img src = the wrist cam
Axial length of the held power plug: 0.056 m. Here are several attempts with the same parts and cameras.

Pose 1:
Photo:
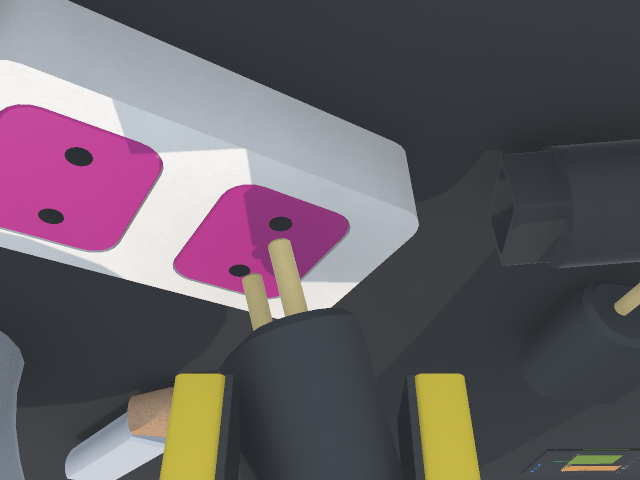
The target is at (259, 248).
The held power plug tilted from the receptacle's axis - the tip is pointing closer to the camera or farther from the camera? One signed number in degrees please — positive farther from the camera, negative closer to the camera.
-17
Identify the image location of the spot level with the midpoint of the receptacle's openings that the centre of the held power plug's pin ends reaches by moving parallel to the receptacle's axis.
(263, 232)

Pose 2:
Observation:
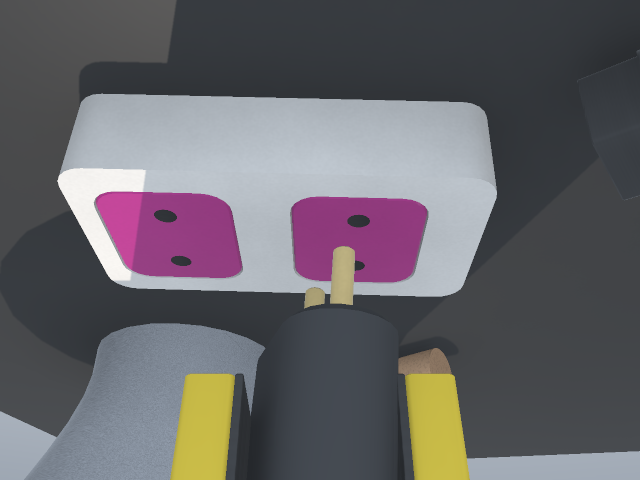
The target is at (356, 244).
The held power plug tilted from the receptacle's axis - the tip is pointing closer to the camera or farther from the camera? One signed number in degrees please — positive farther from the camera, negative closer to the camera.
0
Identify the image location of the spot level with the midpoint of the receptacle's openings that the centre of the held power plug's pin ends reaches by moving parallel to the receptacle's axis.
(330, 233)

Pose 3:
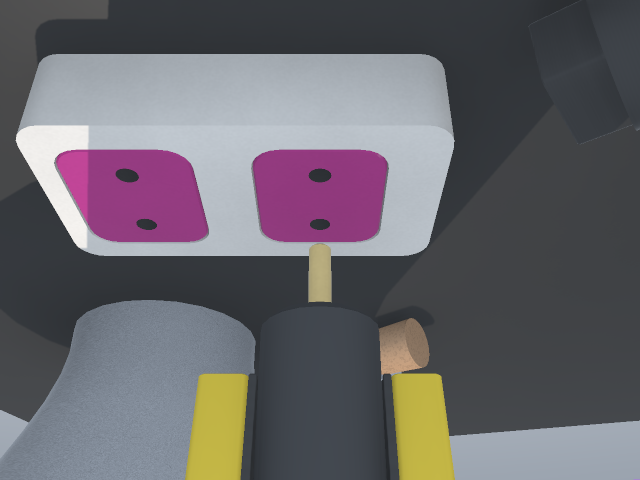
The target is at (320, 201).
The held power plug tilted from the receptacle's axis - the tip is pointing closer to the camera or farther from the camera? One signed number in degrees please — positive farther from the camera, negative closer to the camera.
0
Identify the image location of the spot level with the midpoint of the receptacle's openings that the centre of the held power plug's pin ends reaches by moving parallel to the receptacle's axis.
(320, 201)

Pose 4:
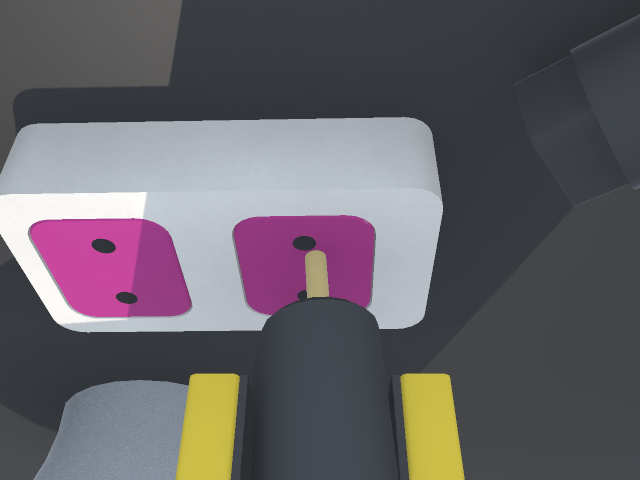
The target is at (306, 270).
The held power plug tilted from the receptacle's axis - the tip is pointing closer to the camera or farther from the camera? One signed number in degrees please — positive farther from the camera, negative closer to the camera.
1
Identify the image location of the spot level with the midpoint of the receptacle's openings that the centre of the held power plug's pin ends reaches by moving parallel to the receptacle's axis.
(307, 276)

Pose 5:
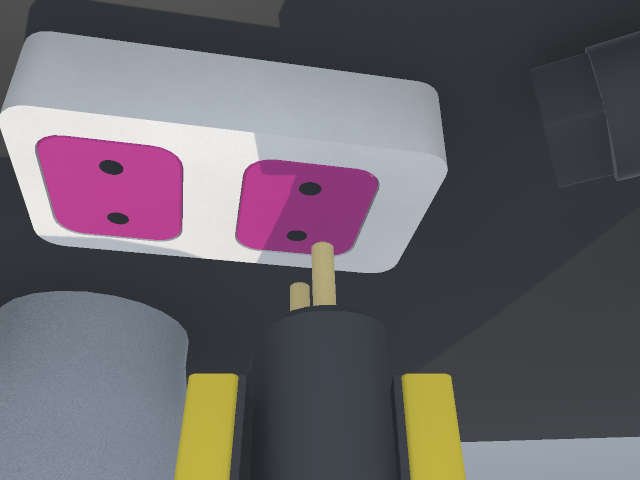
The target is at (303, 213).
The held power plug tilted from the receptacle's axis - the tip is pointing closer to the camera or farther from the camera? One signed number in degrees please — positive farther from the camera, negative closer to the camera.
-4
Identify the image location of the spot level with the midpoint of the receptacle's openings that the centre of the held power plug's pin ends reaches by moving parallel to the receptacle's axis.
(310, 205)

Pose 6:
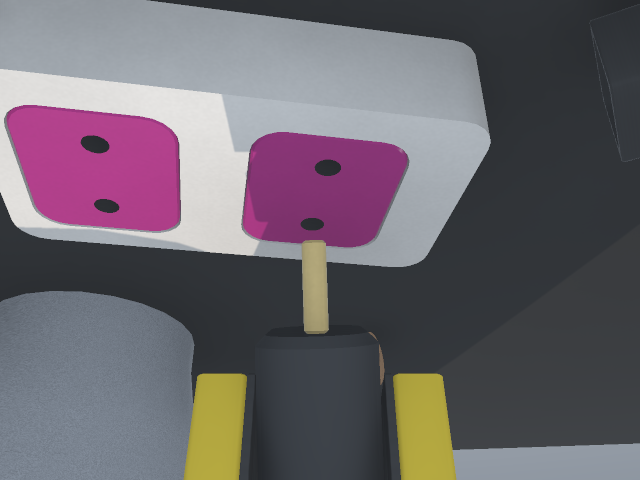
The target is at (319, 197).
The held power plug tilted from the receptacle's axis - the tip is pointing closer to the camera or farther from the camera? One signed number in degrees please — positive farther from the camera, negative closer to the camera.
-28
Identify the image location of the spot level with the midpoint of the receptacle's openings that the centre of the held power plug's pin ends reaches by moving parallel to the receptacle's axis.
(313, 208)

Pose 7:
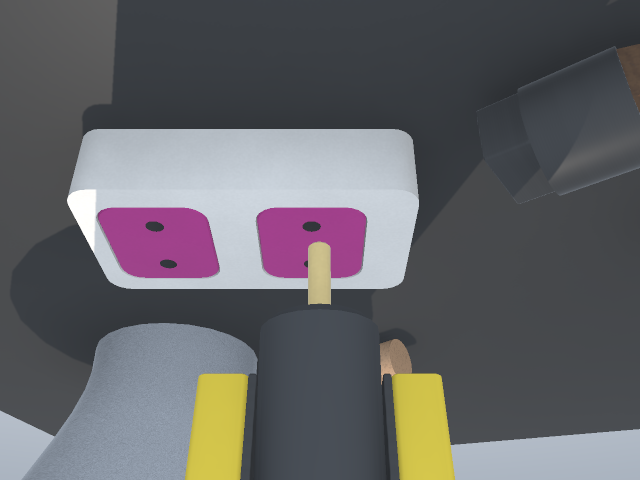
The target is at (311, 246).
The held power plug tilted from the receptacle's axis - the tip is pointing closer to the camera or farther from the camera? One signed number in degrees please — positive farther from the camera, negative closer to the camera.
-4
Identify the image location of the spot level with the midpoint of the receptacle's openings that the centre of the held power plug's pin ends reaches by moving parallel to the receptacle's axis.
(319, 167)

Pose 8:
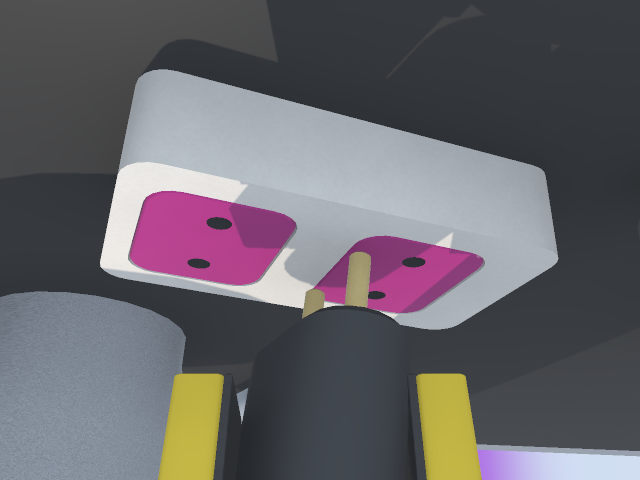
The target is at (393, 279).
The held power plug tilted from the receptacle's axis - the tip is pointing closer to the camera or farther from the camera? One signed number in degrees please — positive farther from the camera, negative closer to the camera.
7
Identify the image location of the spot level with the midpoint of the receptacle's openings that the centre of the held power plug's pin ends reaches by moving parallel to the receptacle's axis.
(337, 269)
